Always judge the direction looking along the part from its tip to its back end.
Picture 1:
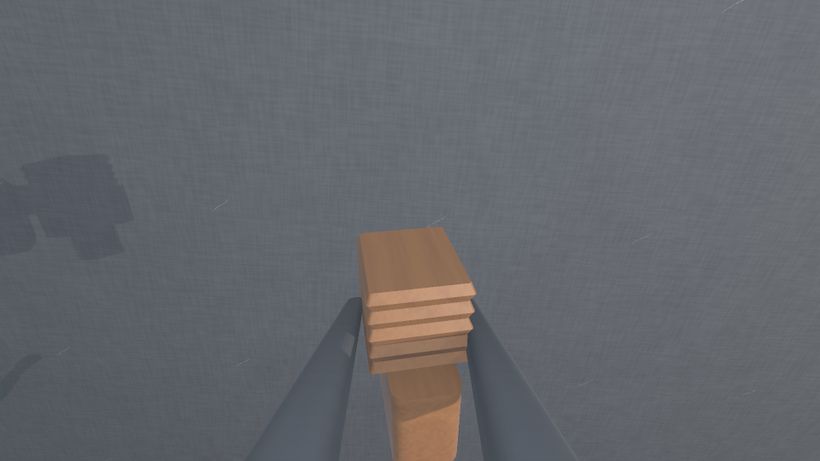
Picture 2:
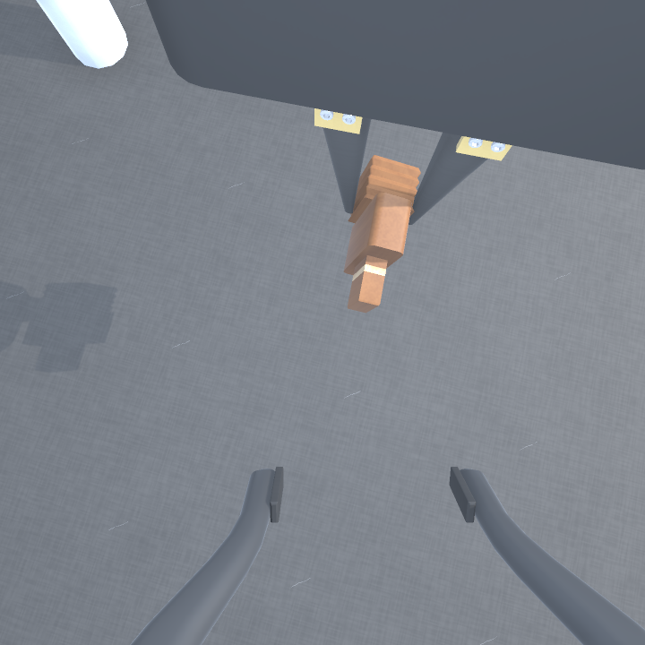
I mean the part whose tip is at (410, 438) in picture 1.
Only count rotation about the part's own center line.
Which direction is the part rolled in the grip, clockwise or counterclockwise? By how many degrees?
clockwise, 10 degrees
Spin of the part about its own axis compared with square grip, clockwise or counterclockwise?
clockwise
